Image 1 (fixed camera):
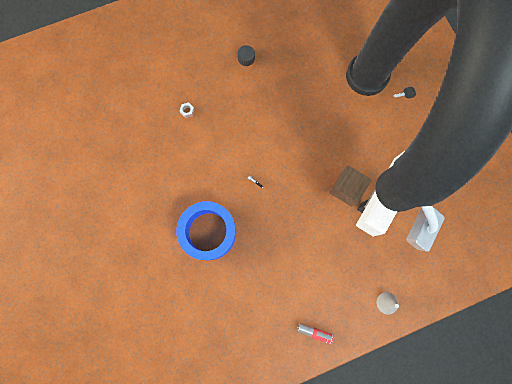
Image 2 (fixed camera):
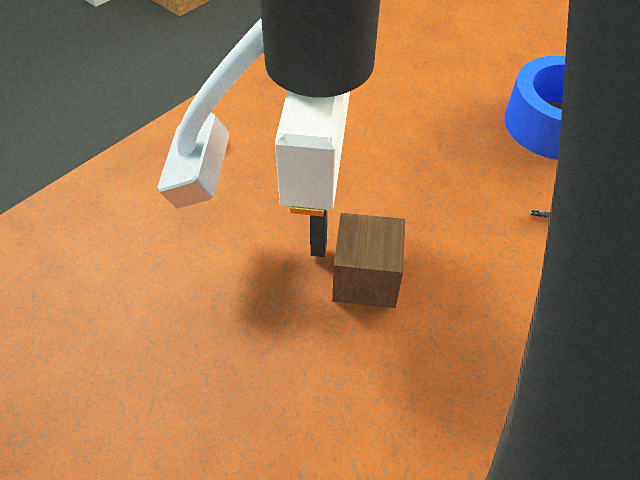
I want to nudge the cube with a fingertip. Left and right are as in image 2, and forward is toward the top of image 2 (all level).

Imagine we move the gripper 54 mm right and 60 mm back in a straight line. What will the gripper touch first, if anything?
The cube
